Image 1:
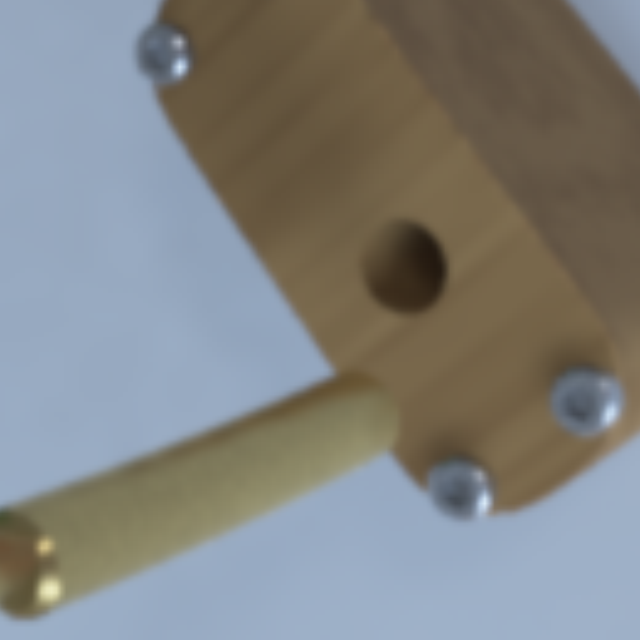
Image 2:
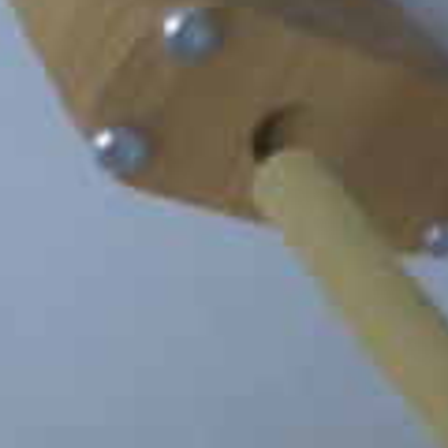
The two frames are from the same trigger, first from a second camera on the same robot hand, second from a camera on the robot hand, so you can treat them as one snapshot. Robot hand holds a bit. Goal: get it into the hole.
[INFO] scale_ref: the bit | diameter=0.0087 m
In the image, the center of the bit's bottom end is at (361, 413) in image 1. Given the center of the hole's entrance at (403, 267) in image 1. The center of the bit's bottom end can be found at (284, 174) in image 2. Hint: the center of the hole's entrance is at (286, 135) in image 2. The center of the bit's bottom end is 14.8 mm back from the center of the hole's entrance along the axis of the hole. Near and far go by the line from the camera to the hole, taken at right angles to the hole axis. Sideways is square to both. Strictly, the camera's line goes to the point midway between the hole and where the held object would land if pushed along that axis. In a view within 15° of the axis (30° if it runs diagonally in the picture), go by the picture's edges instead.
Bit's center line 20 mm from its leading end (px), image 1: (221, 478)
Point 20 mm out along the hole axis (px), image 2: (369, 236)
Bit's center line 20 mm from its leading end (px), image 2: (374, 294)
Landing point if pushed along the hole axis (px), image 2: (226, 99)
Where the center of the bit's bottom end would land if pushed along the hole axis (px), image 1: (452, 368)
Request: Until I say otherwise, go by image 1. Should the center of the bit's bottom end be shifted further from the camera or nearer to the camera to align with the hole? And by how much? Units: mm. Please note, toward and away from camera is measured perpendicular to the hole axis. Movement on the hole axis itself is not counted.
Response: 0 mm
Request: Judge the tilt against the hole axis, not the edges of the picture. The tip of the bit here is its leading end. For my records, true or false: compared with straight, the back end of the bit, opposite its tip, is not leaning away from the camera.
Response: True
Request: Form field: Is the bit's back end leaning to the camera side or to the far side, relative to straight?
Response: The back end leans 2° to the camera side.
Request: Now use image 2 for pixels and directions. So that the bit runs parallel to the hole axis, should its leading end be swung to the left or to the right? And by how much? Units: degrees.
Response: Left, 2 degrees
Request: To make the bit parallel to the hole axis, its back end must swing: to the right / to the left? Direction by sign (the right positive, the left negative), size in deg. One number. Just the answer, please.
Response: 2
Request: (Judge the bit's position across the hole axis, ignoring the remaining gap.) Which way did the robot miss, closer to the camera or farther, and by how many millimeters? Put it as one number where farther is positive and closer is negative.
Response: -11 mm
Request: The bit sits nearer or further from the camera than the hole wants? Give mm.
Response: Nearer, 11 mm.
